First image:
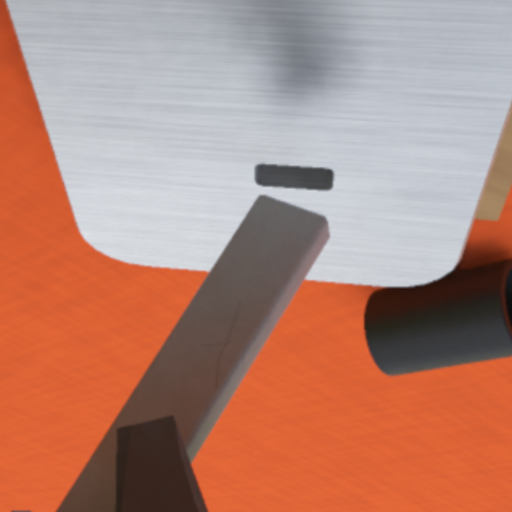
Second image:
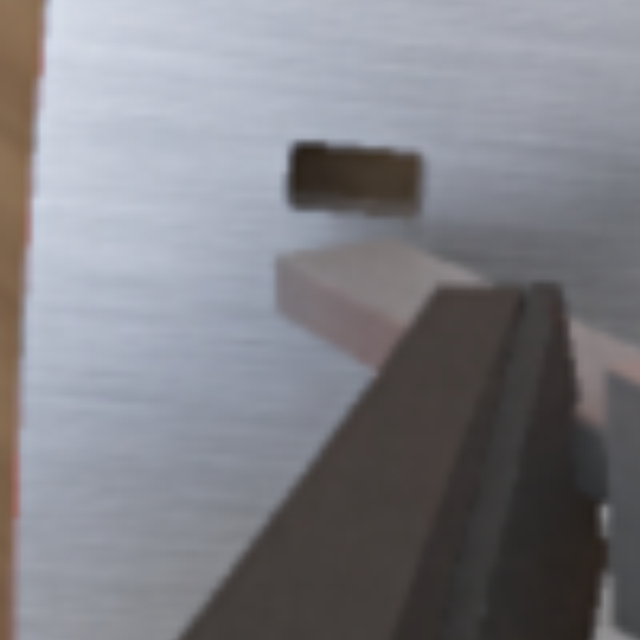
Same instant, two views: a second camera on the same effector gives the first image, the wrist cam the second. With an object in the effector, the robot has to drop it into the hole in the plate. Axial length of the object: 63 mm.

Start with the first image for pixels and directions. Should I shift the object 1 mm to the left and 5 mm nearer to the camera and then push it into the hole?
Not yet. That move goes the wrong way. Swing the object's rear end 22° to the right, pivoting on its tip. Turn it 8° clockwise, as seen from its rear end. Move the object 1 mm to the left and 5 mm further from the camera. Then guide it straight in.
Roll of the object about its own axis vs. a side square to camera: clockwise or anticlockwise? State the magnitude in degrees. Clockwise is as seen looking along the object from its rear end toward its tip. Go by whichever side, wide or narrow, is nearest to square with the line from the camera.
Anticlockwise, 24°
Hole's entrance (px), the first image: (293, 177)
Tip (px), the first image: (295, 213)
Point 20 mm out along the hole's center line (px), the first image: (272, 332)
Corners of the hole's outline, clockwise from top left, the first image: (254, 163), (334, 168), (332, 191), (254, 185)
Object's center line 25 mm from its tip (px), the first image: (178, 400)
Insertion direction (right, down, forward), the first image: [0.17, -0.93, 0.32]
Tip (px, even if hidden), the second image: (335, 275)
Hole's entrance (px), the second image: (355, 180)
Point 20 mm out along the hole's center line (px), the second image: (366, 232)
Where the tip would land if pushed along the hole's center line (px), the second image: (333, 252)
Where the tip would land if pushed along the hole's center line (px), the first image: (304, 152)
